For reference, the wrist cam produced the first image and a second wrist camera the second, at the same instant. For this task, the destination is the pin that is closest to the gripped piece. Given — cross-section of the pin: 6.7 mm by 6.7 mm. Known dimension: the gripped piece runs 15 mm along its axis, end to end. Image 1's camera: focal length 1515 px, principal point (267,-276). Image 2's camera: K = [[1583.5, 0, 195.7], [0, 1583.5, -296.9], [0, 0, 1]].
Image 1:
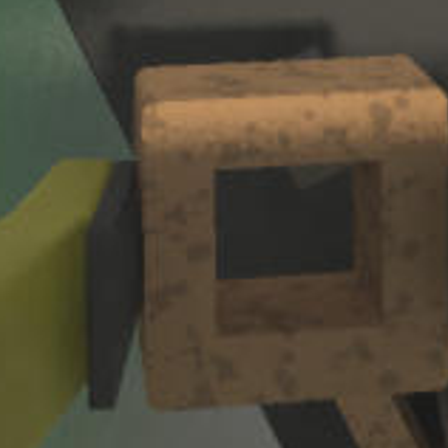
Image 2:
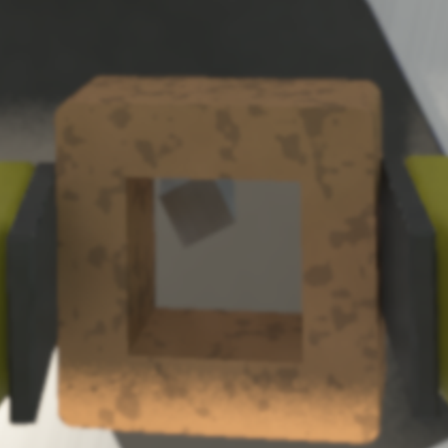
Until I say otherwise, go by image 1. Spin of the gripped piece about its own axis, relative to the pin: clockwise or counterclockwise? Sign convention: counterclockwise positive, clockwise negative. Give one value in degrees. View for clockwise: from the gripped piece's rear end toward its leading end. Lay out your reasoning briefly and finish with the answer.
Across its leading end, its midline runs from (136,209) to (415,192)
Matched to the pin, that would run from (151,269) to (401,132)
So it's rolled about 26° clockwise
Answer: -26
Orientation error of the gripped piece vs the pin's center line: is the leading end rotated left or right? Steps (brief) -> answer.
Leading end at (277,200)
10 mm back along its center line: (291,231)
If it were straight, that would be at (277,228)
The difference has a component of 14.3 px right
At about 9.49 px/mm, that's 14.3 / 9.49 = 1.5 mm
Its rear end leans asin(1.5 / 10) = 9° that way, so its leading end points left
Answer: left
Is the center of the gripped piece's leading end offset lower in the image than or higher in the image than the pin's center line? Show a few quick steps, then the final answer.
Leading end at (277,200), pin at (312,153)
Gap along the axis ≈ 12.8 mm
Pushed straight on, it lands at (278,169)
Its miss has a component of 15.4 px down in the image
Scale that way ≈ 8.3 px/mm
Offset = 15.4 / 8.3 = 1.9 mm
Answer: lower
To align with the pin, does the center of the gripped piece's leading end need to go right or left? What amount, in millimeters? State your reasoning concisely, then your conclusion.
Leading end at (277,200), pin at (312,153)
Gap along the axis ≈ 12.8 mm
Pushed straight on, it lands at (278,169)
Its miss has a component of 34.3 px left
Scale that way ≈ 8.31 px/mm
Offset = 34.3 / 8.31 = 4.1 mm
Answer: right, 4.1 mm
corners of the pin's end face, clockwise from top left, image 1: (275,141), (324,116), (349,166), (300,191)
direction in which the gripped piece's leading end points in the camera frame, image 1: [-0.14, -0.01, 0.99]
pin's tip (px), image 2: (197,209)
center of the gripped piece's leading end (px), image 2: (234,227)
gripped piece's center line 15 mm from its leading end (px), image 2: (213,269)
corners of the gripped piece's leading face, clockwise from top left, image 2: (89,76), (380,80), (386,385), (91,372)
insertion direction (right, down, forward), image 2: [0.01, 0.02, 1.00]
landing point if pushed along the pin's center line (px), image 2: (232,193)
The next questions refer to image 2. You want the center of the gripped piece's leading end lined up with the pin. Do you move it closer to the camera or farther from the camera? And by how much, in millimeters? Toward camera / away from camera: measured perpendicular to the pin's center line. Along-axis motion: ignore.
farther, 1.8 mm
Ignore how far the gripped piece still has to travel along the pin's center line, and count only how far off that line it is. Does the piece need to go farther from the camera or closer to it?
Farther from the camera, by 1.8 mm.
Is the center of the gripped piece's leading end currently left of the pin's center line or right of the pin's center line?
right
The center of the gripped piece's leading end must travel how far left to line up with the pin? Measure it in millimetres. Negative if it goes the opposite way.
4.1
